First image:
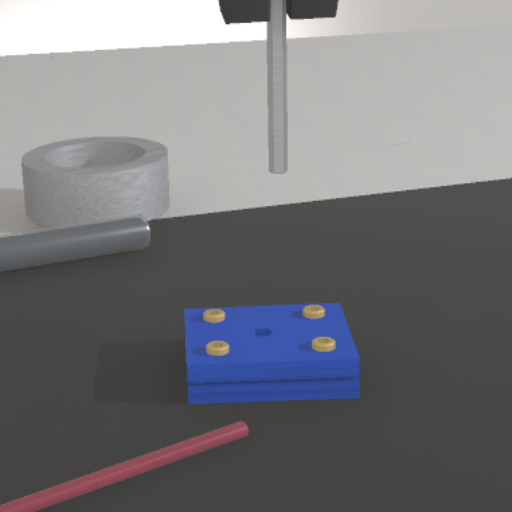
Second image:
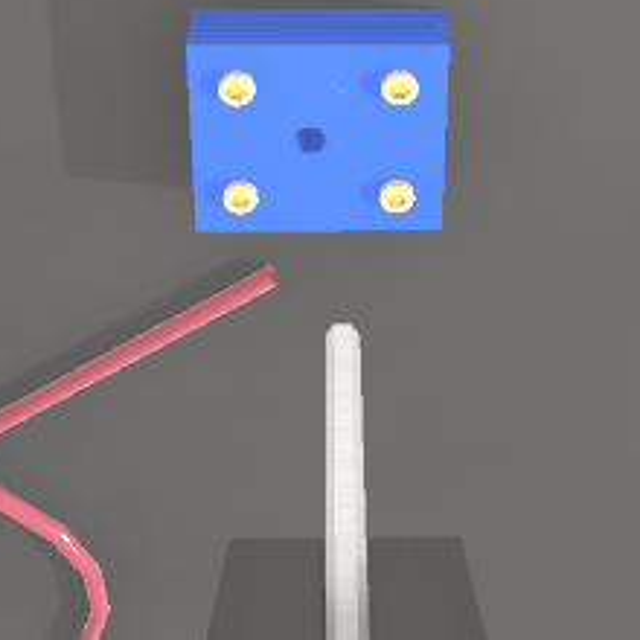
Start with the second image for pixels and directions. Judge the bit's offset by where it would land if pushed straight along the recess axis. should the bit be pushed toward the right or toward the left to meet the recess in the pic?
toward the left
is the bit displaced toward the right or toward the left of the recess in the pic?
toward the right
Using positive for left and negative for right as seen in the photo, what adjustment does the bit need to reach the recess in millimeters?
+3.3 mm
